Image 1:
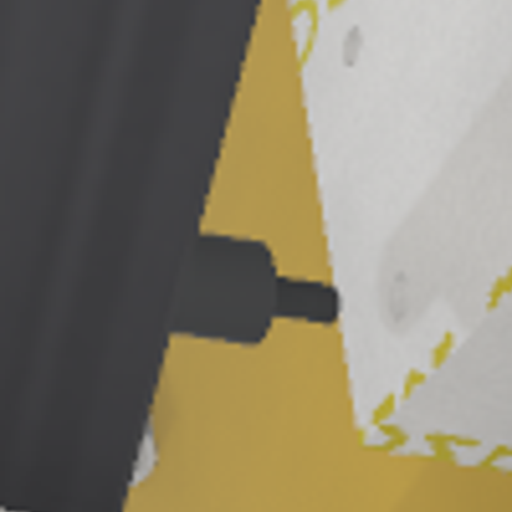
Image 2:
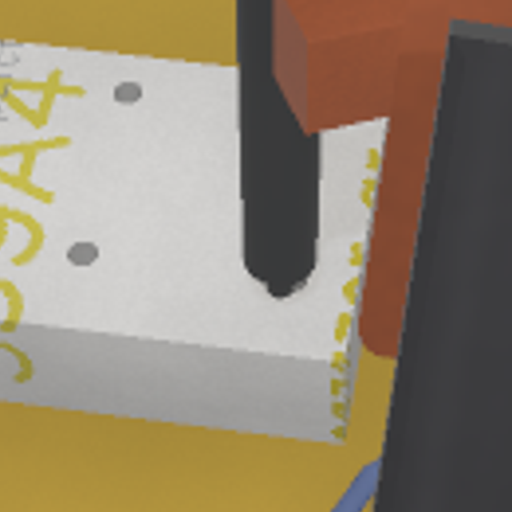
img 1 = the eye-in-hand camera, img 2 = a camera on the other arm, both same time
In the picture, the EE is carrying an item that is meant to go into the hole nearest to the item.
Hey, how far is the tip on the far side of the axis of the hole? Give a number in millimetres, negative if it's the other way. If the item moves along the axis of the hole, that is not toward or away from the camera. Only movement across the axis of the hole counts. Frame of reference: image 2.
-4.1
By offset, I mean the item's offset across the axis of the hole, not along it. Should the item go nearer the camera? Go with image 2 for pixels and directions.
No
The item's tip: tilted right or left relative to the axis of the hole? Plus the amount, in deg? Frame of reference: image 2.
Left, 2°
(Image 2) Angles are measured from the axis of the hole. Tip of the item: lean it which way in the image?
Right
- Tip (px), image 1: [331, 304]
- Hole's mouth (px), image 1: [399, 297]
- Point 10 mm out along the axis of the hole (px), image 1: [290, 278]
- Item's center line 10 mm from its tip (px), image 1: [226, 288]
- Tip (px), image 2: [280, 287]
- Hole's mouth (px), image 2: [292, 279]
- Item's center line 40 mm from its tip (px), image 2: [280, 91]
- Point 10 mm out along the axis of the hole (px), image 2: [289, 237]
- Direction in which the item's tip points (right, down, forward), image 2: [-0.05, 0.53, 0.84]
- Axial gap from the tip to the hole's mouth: 4.4 mm
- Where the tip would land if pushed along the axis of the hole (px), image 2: [281, 305]
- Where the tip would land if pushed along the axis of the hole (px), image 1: [378, 312]
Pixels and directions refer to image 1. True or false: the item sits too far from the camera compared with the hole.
True
